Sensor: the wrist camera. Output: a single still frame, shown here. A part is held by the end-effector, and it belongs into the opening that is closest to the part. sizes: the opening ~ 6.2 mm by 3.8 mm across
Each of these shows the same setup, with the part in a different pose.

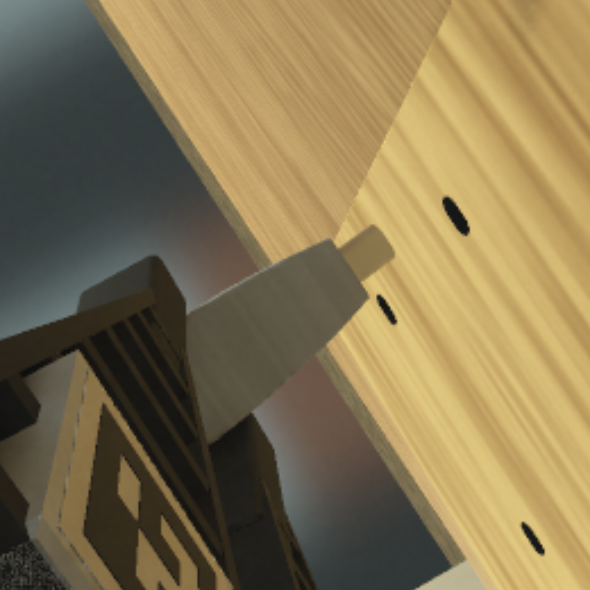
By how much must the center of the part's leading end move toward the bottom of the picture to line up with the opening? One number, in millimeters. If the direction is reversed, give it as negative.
2
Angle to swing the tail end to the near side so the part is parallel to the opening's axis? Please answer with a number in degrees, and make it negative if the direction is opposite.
-2
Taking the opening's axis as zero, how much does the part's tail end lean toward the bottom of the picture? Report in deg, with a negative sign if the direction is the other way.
8
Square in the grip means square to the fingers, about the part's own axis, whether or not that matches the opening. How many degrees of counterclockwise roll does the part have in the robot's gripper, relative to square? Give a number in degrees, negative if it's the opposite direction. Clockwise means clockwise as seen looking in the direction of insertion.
17
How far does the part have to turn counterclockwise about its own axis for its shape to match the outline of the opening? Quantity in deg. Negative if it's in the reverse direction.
16
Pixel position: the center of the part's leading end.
[382, 241]
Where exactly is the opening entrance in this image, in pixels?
[455, 215]
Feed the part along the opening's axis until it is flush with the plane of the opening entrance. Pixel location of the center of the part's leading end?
[462, 199]
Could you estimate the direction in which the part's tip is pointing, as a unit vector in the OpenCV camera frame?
[0.80, -0.58, 0.17]

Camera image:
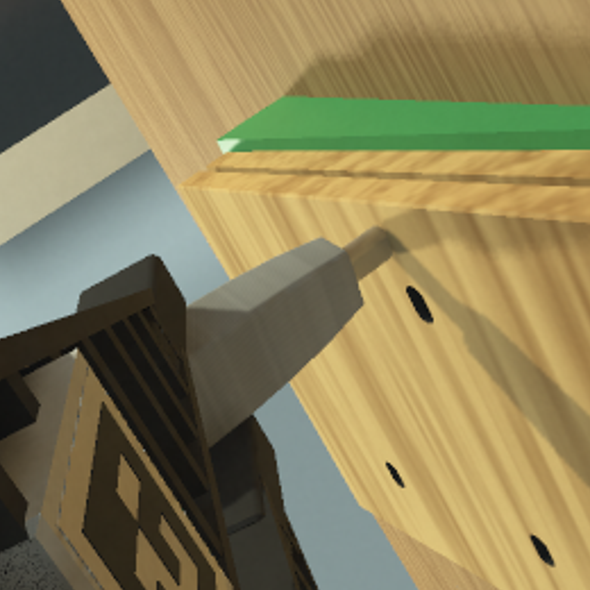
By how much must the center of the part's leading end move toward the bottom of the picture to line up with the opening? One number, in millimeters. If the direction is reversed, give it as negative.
10
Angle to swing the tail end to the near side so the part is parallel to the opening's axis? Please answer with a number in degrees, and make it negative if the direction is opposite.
0
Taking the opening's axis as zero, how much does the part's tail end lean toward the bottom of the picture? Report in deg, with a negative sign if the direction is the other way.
0
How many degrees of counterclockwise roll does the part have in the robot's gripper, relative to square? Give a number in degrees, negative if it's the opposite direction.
-19
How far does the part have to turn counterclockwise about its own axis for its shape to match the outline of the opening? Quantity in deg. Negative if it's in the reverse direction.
19
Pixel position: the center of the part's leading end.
[382, 241]
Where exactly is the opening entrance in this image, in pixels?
[419, 305]
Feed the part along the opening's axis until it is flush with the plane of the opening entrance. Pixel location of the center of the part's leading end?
[386, 239]
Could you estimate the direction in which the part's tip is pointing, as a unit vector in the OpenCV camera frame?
[0.80, -0.58, 0.17]

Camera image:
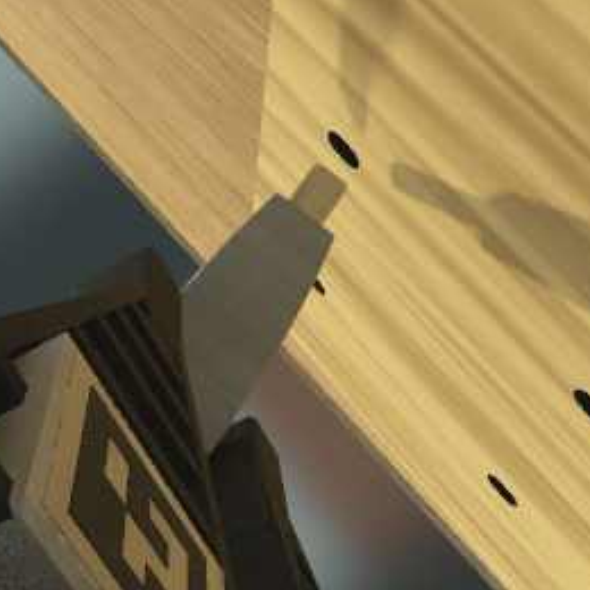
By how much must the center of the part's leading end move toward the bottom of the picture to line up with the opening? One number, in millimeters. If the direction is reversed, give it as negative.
-2
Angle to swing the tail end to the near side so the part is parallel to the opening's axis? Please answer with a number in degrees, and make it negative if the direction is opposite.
2
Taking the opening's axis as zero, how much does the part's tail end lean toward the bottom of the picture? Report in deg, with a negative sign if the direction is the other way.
18
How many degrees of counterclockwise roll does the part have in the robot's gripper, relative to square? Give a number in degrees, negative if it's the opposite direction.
20
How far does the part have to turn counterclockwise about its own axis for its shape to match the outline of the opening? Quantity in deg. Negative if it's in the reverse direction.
19
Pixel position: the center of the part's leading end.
[331, 176]
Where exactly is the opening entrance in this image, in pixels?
[343, 149]
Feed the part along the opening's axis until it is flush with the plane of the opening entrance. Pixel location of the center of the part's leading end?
[353, 160]
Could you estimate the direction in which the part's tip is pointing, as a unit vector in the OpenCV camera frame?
[0.58, -0.81, 0.11]

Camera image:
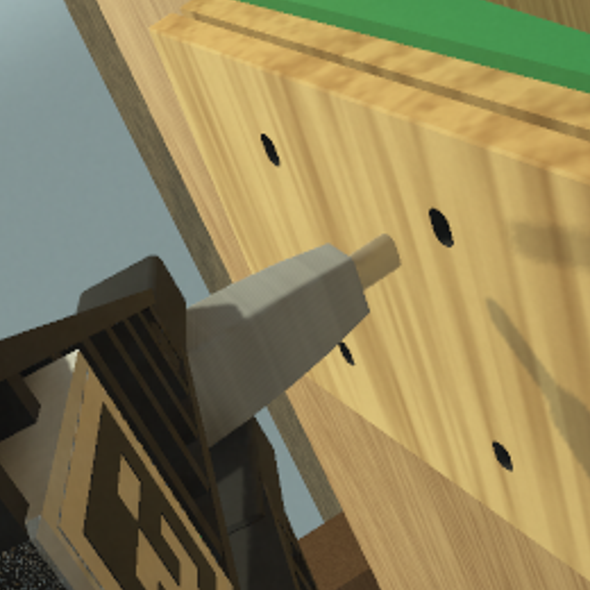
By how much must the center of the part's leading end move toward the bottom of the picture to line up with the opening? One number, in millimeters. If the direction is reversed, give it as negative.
1
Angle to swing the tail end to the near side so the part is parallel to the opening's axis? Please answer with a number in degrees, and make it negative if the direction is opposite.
2
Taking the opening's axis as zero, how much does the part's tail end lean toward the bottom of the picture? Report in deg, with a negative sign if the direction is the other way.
-3
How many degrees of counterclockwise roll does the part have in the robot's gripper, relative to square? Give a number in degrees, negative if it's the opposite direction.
-17
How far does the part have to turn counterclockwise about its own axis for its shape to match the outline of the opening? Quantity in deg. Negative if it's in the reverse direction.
0
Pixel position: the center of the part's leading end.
[391, 250]
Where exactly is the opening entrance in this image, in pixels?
[441, 227]
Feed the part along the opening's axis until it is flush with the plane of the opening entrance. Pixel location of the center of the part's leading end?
[429, 222]
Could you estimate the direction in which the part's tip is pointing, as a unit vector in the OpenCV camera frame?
[0.83, -0.54, 0.13]

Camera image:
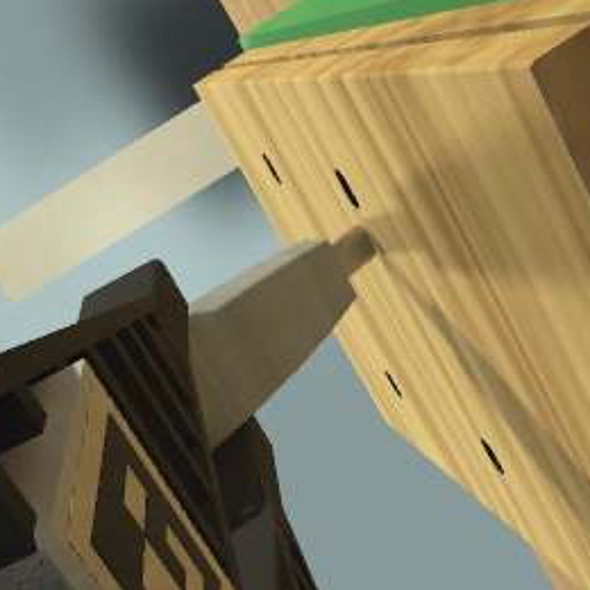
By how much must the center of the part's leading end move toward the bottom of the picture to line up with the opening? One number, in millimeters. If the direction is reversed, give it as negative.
-7
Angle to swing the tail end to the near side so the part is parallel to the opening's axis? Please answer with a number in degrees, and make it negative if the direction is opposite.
-20
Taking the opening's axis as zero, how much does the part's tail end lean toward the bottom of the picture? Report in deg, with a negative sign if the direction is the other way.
5
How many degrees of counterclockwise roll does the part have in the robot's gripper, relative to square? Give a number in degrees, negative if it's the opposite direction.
0
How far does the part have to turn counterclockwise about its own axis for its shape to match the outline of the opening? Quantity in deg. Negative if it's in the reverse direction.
4
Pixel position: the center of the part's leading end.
[364, 240]
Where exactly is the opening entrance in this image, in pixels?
[347, 189]
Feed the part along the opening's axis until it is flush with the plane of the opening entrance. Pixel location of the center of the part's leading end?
[368, 238]
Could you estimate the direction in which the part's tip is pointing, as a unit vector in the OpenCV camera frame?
[0.74, -0.59, 0.32]

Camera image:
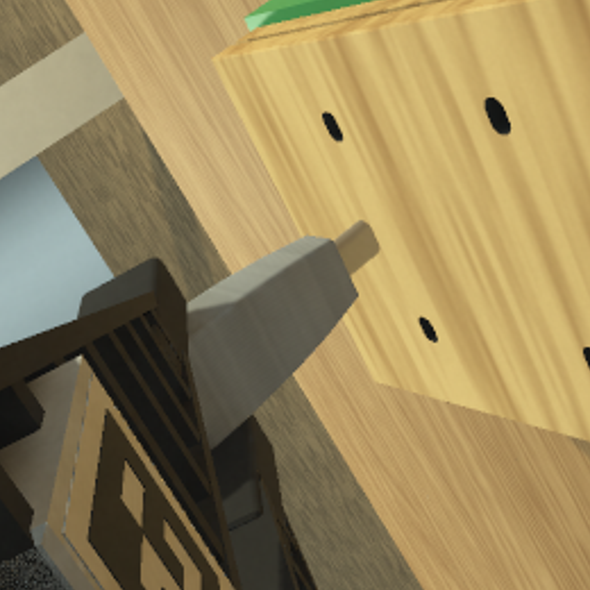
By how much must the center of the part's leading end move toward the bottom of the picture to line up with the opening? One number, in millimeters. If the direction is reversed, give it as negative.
-2
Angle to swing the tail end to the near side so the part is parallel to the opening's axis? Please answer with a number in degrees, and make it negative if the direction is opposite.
0
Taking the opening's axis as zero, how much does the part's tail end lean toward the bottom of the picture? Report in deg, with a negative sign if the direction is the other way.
0
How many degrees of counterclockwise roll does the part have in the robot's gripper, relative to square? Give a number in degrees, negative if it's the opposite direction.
-6
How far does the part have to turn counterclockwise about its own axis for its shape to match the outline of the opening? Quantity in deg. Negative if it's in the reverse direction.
3
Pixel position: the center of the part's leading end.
[368, 236]
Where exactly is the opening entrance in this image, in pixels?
[497, 116]
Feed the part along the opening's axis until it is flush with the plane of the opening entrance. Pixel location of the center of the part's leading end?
[515, 118]
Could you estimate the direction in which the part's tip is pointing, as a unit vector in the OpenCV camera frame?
[0.75, -0.60, 0.27]

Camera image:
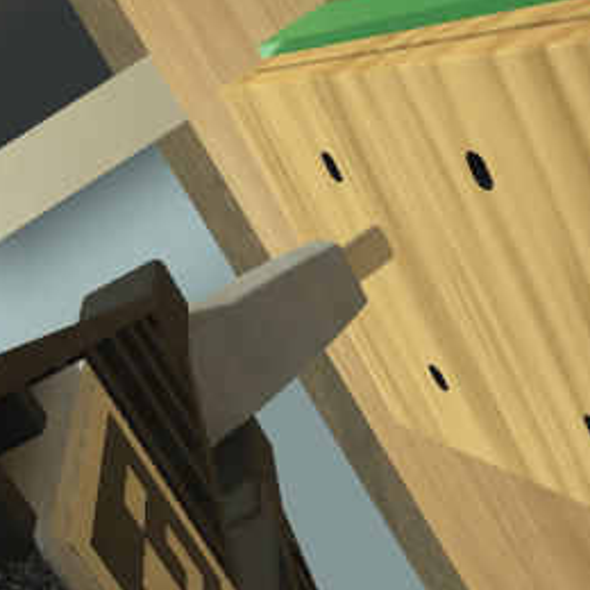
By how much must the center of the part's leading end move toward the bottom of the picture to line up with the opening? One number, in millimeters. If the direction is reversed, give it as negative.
0
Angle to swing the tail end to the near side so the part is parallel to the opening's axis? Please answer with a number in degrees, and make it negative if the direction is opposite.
0
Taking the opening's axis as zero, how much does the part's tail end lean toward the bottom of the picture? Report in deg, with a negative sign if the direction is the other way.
0
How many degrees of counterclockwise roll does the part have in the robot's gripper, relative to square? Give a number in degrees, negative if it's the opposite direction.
0
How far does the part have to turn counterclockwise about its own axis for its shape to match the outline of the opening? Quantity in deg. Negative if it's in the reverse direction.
0
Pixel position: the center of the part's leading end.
[382, 241]
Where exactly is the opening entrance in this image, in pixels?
[479, 171]
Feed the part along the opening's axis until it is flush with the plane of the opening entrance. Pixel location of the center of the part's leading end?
[479, 171]
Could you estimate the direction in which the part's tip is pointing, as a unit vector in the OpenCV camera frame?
[0.80, -0.58, 0.17]

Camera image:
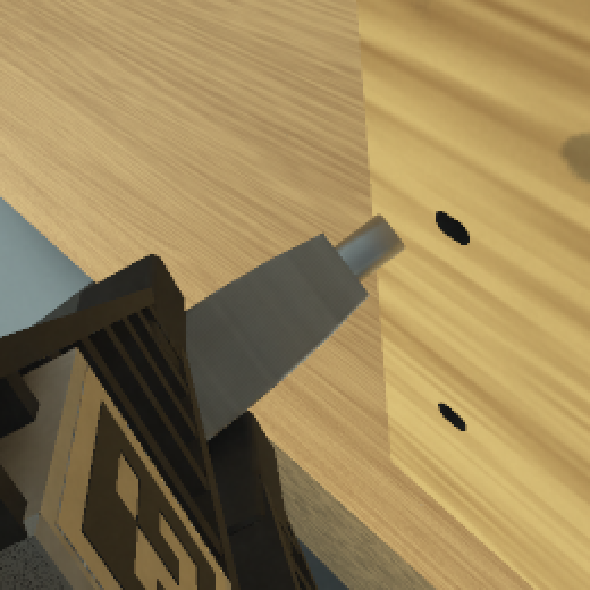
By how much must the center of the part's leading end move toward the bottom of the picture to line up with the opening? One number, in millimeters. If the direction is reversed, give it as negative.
4
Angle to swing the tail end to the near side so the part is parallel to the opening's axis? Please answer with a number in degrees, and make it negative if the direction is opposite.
21
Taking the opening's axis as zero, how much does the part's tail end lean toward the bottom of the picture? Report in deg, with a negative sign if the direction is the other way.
3
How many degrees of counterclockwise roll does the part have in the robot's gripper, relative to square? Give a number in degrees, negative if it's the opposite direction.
25
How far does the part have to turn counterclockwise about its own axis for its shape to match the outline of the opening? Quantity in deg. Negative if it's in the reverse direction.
36
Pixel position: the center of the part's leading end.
[392, 230]
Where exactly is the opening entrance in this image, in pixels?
[452, 228]
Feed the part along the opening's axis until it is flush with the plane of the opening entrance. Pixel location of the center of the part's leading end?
[454, 190]
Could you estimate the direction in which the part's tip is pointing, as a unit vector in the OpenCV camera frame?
[0.79, -0.59, -0.14]
